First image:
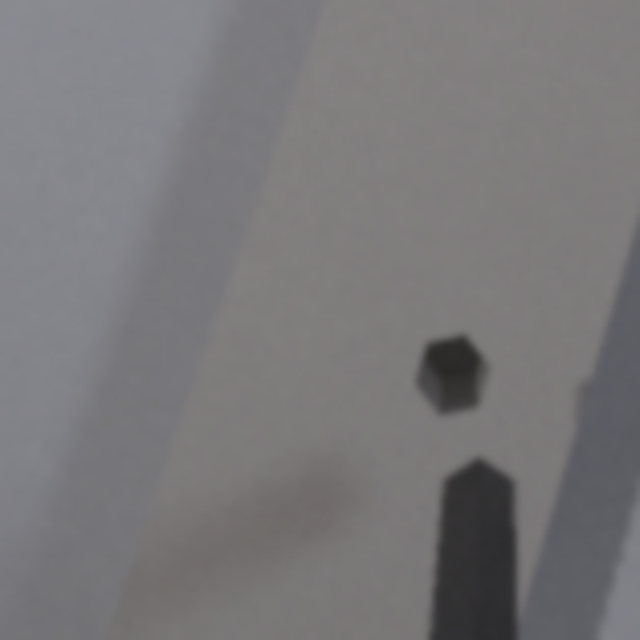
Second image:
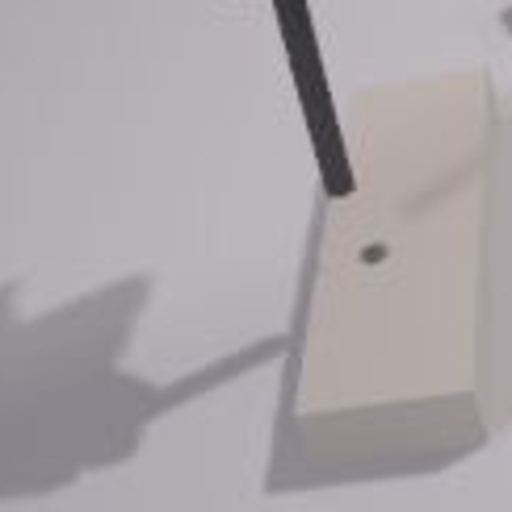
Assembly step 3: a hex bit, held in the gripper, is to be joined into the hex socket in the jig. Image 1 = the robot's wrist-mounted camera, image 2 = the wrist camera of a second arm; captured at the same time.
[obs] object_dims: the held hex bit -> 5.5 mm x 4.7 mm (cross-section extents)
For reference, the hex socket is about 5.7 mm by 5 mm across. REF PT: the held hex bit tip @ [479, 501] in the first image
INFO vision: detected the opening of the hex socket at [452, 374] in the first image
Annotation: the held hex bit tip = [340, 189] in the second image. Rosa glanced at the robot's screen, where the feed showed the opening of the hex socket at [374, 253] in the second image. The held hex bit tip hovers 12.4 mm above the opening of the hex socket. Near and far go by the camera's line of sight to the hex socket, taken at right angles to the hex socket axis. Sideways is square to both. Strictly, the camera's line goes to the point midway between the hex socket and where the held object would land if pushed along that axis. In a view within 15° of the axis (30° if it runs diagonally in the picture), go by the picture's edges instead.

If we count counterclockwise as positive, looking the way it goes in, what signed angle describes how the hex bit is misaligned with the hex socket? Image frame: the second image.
19.1°
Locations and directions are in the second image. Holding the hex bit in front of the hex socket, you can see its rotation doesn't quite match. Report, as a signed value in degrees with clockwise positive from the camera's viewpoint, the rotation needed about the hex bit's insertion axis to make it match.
+19.1 degrees
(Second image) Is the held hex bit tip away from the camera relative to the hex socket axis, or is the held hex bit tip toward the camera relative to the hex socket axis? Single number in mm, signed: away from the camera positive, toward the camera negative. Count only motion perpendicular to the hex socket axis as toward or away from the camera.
2.8
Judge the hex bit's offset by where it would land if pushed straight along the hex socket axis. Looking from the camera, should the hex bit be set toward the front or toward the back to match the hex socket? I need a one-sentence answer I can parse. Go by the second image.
It should be set toward the front.
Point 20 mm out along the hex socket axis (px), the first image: [451, 508]
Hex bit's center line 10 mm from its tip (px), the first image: [476, 581]
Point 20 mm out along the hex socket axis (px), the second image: [343, 158]
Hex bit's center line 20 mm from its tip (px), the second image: [312, 87]
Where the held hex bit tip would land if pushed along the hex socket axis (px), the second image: [360, 247]
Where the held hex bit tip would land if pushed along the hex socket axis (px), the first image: [476, 418]
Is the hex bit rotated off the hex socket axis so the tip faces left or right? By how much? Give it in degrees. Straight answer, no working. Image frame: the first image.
Right, 1.8°
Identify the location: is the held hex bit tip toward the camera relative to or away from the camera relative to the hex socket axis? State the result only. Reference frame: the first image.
Away
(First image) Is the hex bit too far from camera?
Yes
